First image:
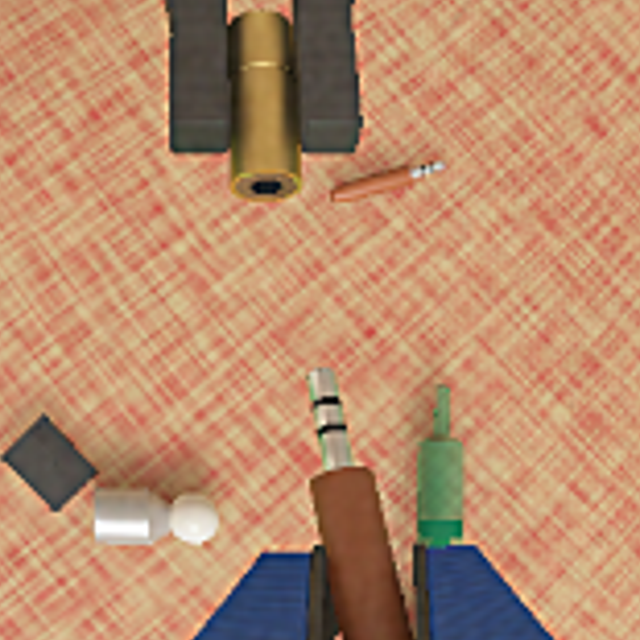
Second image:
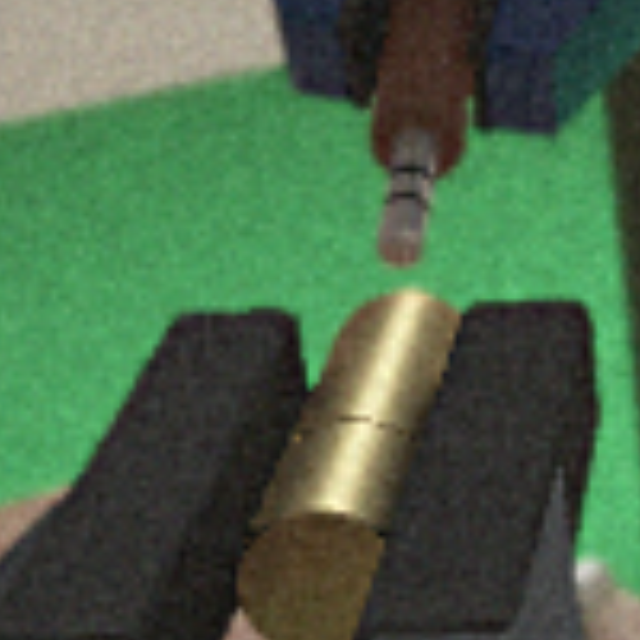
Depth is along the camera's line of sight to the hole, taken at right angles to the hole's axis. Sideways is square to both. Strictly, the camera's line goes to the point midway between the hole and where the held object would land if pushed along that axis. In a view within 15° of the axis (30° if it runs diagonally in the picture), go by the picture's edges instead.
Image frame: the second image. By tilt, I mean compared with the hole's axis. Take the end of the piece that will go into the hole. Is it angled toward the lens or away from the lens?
Away from the lens
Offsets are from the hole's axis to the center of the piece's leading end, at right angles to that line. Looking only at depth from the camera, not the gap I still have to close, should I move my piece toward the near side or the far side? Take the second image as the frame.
Toward the near side.
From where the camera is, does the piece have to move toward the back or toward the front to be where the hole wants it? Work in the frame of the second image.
front
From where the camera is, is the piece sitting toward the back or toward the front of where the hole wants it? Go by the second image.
back
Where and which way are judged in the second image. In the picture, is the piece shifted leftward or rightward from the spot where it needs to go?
It's shifted leftward.
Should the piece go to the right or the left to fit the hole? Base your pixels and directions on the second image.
It should go to the right.
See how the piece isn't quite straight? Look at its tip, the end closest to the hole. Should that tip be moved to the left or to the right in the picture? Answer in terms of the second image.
Left
